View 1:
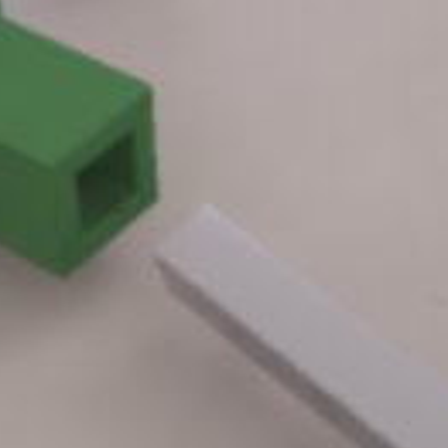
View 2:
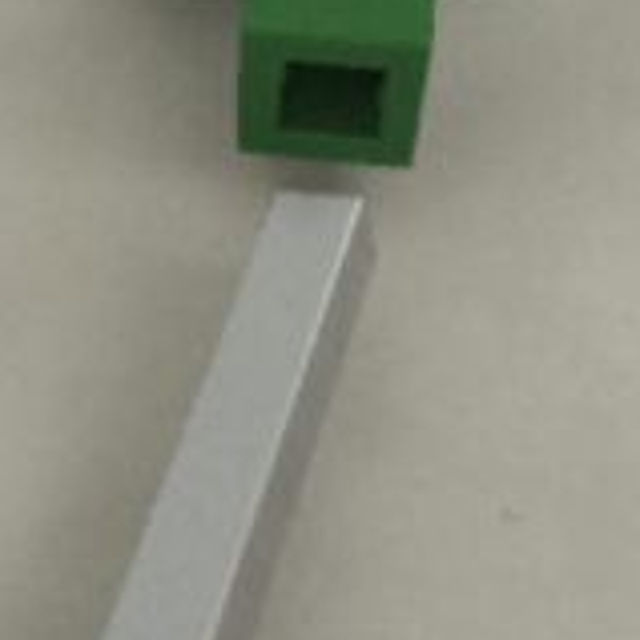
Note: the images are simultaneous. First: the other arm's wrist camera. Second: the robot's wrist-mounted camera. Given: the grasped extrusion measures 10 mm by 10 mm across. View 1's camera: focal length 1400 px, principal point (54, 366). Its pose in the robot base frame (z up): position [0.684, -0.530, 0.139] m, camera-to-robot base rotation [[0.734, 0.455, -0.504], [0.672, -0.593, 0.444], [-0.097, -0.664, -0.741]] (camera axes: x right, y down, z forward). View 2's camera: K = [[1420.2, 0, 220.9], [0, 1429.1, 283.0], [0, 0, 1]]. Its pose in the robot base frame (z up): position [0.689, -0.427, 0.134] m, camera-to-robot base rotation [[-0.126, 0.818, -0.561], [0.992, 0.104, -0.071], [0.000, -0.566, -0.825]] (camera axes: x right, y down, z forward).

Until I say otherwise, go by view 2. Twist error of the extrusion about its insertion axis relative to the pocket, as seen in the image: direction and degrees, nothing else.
counterclockwise 15.1°

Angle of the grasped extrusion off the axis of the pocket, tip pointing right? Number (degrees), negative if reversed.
11.0

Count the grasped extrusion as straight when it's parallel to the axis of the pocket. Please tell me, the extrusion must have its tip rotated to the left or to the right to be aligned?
To the left.

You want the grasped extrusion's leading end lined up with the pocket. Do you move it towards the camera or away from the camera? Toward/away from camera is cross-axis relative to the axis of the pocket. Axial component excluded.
towards

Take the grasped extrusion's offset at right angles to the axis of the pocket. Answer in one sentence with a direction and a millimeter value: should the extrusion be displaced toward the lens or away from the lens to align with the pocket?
It should be displaced 5.5 mm toward the lens.

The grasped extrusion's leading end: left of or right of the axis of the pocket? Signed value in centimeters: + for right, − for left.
0.11
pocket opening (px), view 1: (109, 185)
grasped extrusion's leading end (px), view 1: (188, 248)
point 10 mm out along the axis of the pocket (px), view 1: (168, 215)
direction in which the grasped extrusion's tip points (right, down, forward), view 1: [-0.59, -0.56, 0.58]
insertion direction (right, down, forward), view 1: [-0.73, -0.45, 0.50]
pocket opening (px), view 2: (329, 103)
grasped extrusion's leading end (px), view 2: (326, 225)
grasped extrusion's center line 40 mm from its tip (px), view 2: (207, 557)
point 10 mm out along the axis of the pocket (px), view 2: (321, 175)
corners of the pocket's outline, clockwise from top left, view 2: (279, 62), (386, 72), (376, 142), (276, 132)
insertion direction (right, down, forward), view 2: [0.13, -0.82, 0.56]
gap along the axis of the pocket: 1.23 cm
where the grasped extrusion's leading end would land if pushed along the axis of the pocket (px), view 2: (335, 137)
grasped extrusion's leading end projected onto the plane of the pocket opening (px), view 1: (117, 211)
